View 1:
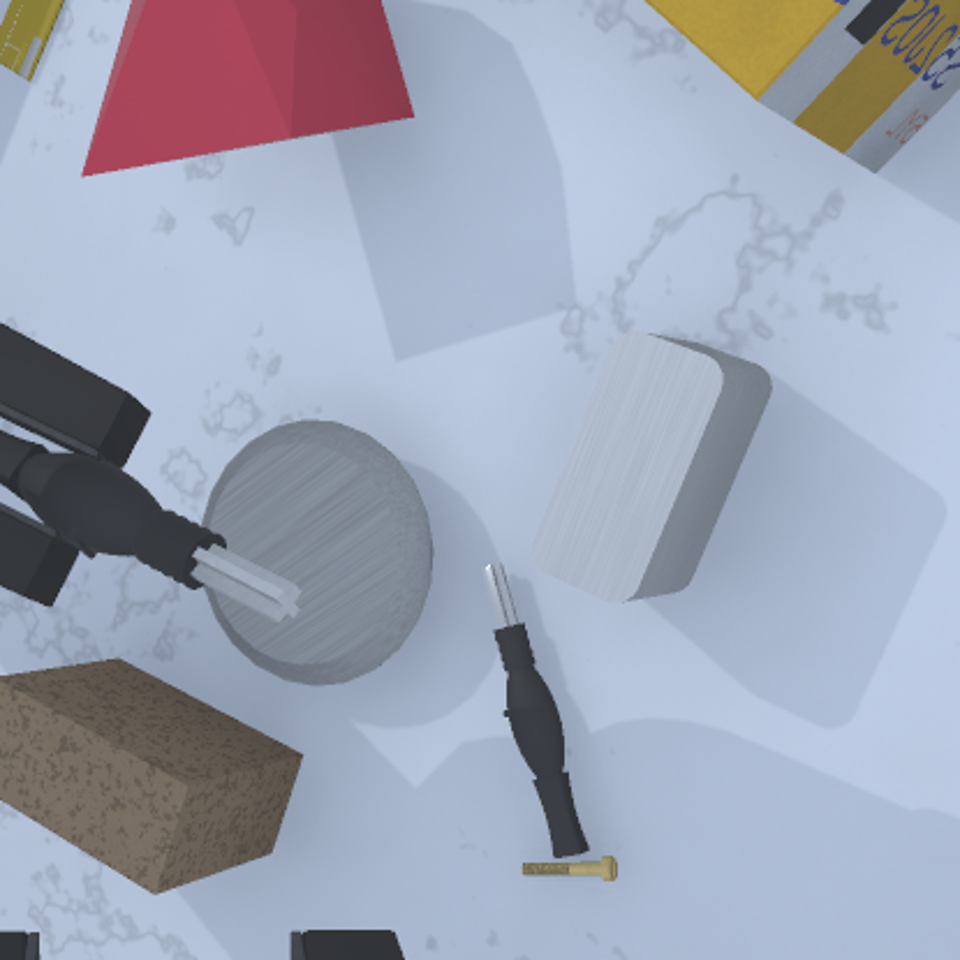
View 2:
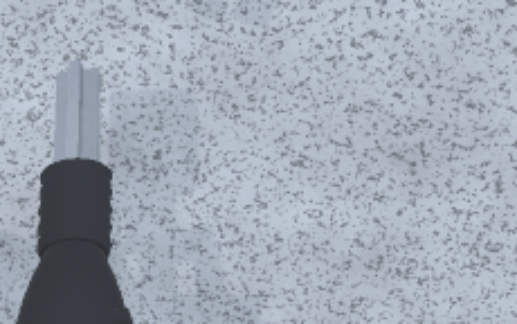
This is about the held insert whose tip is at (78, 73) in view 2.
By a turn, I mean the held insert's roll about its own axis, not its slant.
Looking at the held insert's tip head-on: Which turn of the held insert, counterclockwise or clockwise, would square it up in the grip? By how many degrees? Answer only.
Counterclockwise, 12.3 deg
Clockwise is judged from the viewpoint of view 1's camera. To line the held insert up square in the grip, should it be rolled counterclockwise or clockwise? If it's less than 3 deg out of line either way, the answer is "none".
Counterclockwise
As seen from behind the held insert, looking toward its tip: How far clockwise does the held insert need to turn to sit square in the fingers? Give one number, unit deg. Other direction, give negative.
12.3
